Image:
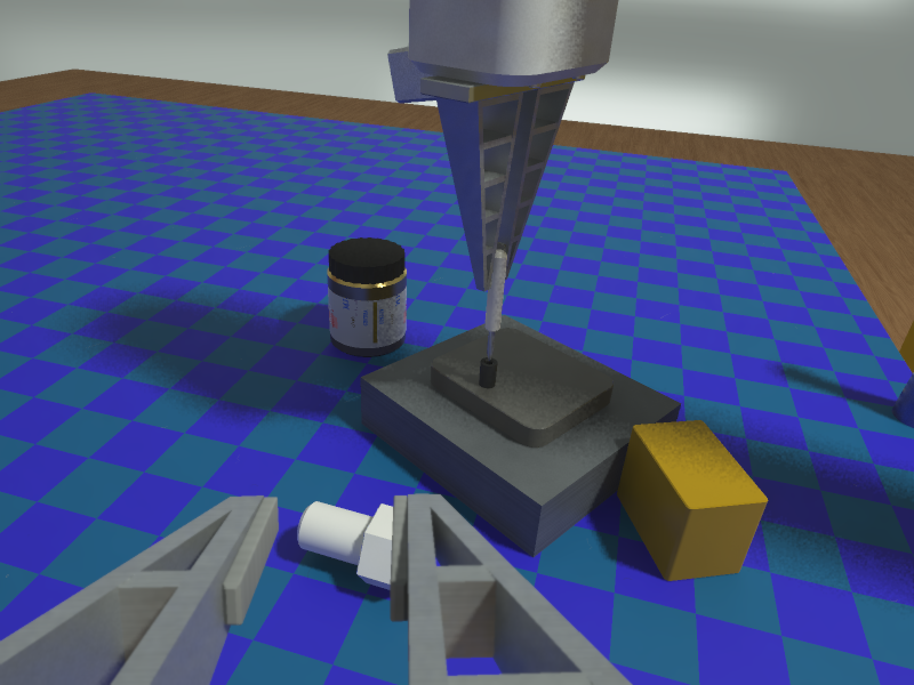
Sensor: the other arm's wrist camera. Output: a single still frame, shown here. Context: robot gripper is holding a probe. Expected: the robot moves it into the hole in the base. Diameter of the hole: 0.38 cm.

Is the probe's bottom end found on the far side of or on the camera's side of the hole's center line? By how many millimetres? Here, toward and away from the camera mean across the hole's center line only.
Camera's side, 1.0 mm
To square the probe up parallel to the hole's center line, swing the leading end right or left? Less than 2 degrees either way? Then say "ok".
ok
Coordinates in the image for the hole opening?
[489, 361]
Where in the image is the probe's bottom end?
[489, 361]
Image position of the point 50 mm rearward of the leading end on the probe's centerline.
[497, 273]
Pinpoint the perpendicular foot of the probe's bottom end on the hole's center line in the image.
[489, 360]
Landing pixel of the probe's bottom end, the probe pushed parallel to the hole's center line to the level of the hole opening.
[489, 362]
